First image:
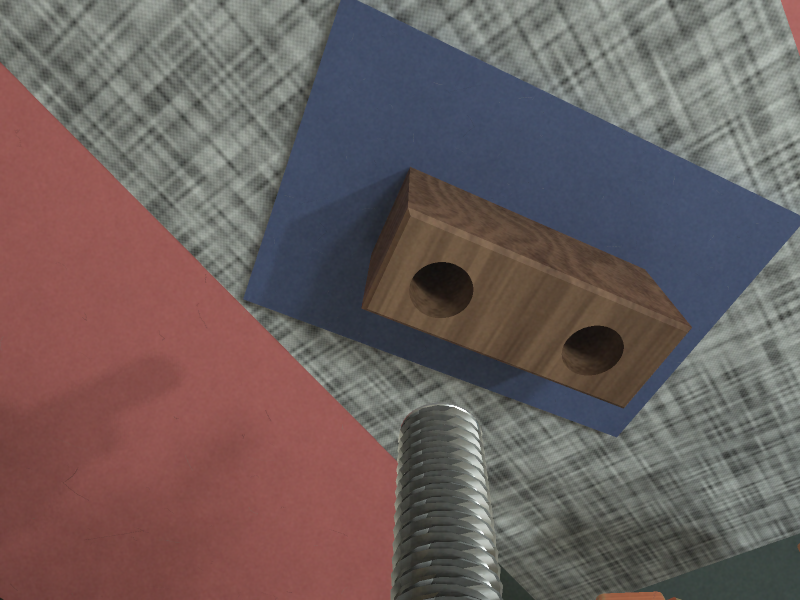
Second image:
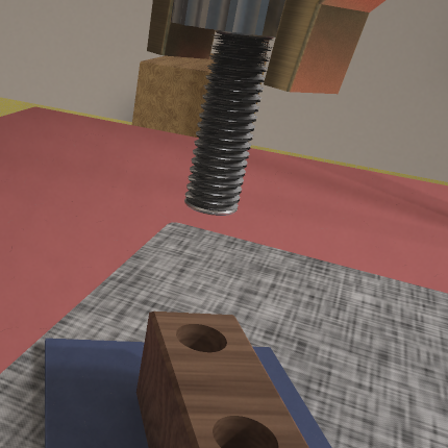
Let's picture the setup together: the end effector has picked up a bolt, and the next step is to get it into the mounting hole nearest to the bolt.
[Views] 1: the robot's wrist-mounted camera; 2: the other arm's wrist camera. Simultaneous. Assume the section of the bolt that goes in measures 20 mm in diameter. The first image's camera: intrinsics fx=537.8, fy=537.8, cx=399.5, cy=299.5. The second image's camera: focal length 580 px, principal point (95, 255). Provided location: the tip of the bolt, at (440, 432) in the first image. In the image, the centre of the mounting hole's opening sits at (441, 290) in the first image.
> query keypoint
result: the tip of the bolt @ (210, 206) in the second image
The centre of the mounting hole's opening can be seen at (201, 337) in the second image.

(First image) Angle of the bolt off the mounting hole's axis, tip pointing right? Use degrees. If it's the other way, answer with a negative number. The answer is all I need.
0
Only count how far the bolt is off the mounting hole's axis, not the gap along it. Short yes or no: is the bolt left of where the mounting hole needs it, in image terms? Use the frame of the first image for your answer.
Yes
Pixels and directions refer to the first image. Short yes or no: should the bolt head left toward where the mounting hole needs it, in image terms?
No
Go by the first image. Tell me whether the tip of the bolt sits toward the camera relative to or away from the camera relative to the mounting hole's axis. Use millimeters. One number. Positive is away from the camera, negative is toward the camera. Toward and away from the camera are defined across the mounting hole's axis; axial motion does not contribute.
7
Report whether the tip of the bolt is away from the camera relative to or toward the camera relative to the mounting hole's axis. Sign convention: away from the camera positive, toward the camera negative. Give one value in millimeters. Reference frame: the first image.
7
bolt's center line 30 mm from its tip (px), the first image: (444, 543)
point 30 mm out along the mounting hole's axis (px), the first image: (444, 343)
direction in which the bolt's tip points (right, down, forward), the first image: [0.04, -0.50, 0.87]
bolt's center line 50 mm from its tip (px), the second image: (238, 63)
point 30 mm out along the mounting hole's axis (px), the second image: (215, 272)
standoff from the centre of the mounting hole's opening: 57 mm
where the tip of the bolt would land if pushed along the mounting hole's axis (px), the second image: (184, 338)
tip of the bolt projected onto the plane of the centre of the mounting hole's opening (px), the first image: (434, 310)
